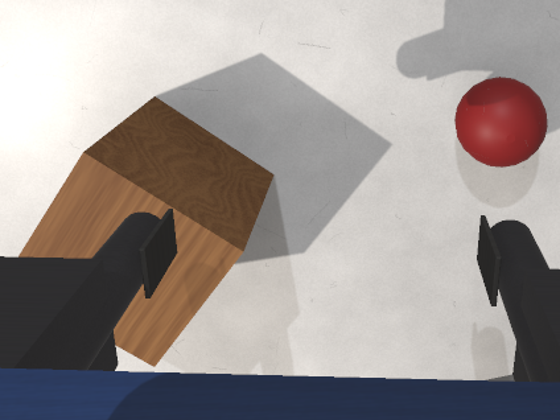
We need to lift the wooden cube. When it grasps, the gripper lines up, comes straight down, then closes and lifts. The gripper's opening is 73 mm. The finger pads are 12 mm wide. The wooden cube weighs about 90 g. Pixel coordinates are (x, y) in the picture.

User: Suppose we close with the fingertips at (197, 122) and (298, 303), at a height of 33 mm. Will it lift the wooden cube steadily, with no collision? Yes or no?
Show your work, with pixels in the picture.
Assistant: Way in: clear.
The fingers overlap it by 21 mm from their tips.
They only catch its edge, so the first finger pushes it aside.
Answer: No
